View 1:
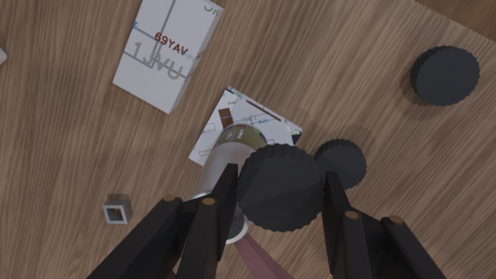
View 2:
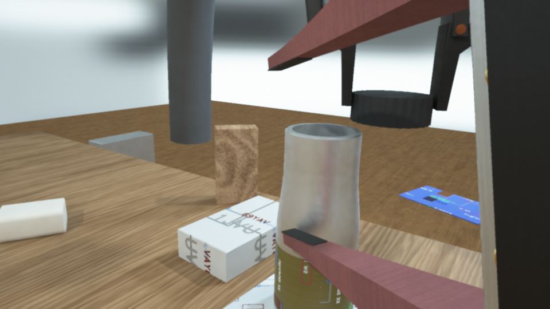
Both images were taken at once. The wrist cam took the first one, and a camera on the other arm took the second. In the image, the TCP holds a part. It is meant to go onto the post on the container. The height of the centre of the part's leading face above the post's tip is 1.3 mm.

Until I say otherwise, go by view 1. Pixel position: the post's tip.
(217, 218)

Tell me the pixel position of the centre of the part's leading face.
(280, 180)

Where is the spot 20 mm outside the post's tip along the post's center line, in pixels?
(209, 243)

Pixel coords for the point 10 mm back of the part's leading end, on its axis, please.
(279, 191)

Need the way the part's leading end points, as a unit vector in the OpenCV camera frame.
[0.13, -0.39, 0.91]

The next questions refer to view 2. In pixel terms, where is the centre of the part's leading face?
(389, 120)

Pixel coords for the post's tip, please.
(323, 129)

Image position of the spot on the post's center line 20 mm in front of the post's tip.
(325, 88)

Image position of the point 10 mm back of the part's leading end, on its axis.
(391, 102)

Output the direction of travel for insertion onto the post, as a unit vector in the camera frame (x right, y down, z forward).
[-0.02, 0.96, 0.27]

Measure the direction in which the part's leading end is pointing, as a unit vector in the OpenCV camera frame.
[-0.02, 0.96, 0.27]

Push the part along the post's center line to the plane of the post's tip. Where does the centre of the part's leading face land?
(389, 123)

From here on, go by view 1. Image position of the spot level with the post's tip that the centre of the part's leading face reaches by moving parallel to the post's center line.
(280, 179)

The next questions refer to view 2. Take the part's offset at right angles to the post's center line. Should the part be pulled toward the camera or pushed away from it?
pulled
